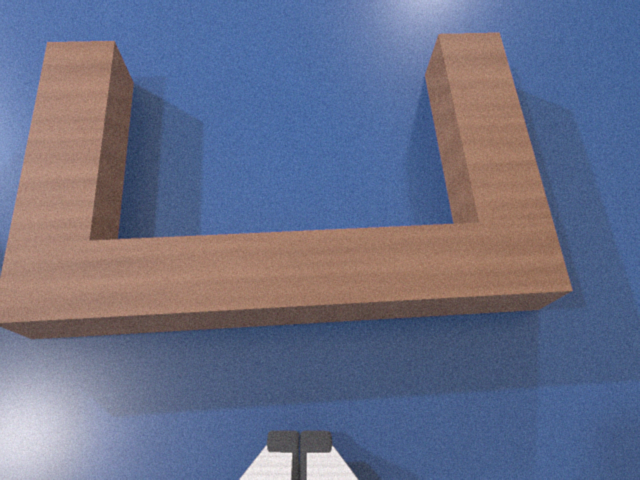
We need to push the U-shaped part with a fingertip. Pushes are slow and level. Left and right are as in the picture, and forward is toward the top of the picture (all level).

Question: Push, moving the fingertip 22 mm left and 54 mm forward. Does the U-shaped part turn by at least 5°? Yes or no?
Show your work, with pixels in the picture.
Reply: The push goes from (299, 448) to (232, 261).
In the picture, it goes mostly up.
The center of mass is at (288, 209). Projected to the push's height, it's at (288, 217).
The push's line passes left of the center of mass.
Pushing up, left of the center of mass, turns it clockwise.
Answer: Yes

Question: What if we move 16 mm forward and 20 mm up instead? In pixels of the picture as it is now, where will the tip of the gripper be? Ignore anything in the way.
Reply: (300, 378)
